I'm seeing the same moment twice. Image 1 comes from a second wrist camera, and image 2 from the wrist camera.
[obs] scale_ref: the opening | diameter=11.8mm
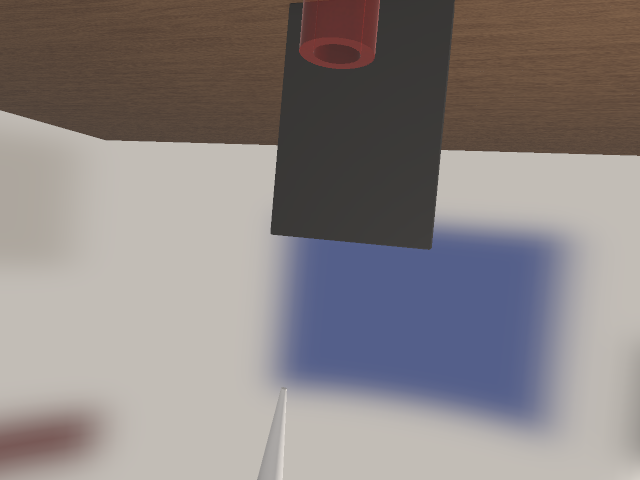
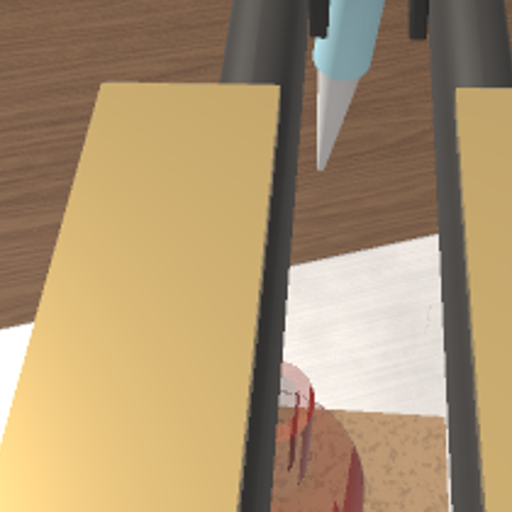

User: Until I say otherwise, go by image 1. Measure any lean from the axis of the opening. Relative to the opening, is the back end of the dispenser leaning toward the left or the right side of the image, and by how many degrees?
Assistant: Toward the left side, 4 degrees
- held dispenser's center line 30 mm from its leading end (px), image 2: (343, 52)
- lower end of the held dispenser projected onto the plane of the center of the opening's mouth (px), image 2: (299, 402)

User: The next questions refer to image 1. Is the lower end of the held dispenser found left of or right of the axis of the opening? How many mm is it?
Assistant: left, 6.0 mm

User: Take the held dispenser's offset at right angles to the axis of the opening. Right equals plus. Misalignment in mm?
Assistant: -6.0 mm
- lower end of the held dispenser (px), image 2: (320, 167)
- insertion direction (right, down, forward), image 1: [0.09, -1.00, -0.03]
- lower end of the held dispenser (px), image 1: (283, 388)
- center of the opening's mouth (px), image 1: (336, 54)
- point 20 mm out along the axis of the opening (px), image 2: (275, 354)
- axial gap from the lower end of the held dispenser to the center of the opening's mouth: 84.4 mm
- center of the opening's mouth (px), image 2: (273, 400)
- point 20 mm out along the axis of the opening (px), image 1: (329, 135)
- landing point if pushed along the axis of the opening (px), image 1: (312, 52)

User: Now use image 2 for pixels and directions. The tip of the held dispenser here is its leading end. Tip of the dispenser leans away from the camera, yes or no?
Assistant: Yes

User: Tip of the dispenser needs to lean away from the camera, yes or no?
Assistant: No
